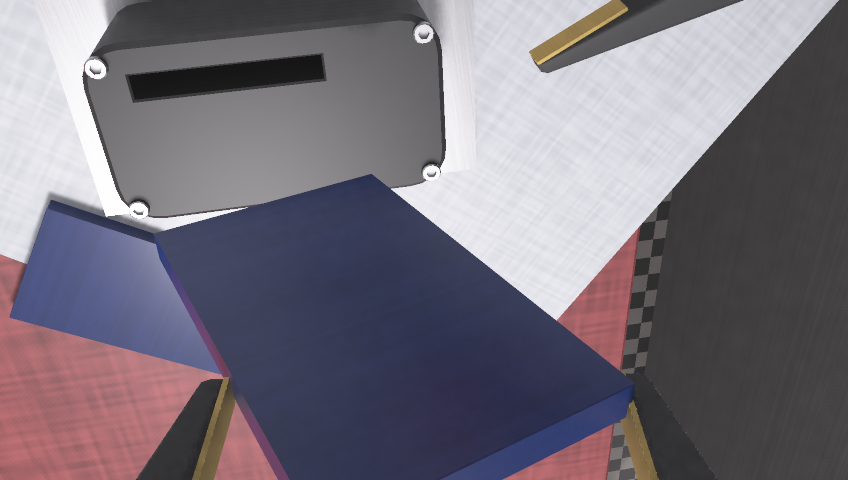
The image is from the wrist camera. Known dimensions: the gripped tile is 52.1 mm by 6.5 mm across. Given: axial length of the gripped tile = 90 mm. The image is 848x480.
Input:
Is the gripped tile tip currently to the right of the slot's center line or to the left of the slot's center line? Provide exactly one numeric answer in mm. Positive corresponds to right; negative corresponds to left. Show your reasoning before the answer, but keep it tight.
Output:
Tip at (271, 213), slot at (228, 77)
Gap along the axis ≈ 54.1 mm
Pushed straight in, it lands at (271, 120)
Its miss has a component of 45.7 px right
Scale that way ≈ 3.62 px/mm
Offset = 45.7 / 3.62 = 12.6 mm
=> 12.6
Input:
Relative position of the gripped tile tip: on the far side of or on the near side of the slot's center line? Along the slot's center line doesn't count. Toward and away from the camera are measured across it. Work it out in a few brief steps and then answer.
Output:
Tip at (271, 213), slot at (228, 77)
Gap along the axis ≈ 54.1 mm
Pushed straight in, it lands at (271, 120)
Its miss has a component of 37.4 px to the far side
Scale that way ≈ 3.31 px/mm
Offset = 37.4 / 3.31 = 11.3 mm
=> far side
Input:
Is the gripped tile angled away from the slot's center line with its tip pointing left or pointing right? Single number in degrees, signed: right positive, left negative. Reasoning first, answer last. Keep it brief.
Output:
Tip at (271, 213)
50 mm back along its center line: (367, 324)
If it were straight, that would be at (270, 357)
The difference has a component of 95.0 px right
At about 5.65 px/mm, that's 95.0 / 5.65 = 16.8 mm
Its back end leans asin(16.8 / 50) = 20° that way, so its tip points left
=> -20
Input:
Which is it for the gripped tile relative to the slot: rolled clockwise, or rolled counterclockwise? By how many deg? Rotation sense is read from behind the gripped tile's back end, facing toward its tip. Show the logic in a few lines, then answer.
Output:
Across its tip, its midline runs from (156, 246) to (372, 185)
Matched to the slot, that would run from (157, 249) to (371, 182)
So it's rolled about 2° clockwise
=> 2° clockwise
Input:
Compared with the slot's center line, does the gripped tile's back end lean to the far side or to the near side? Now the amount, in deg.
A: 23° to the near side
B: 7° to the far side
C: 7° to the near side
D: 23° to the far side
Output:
C
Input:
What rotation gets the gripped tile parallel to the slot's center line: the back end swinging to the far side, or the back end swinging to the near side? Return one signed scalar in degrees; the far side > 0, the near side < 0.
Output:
7
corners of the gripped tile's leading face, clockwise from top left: (153, 233), (371, 173), (373, 197), (159, 259)
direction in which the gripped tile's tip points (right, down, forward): [-0.50, -0.42, 0.75]
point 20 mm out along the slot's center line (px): (224, 105)
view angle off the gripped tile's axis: 32°
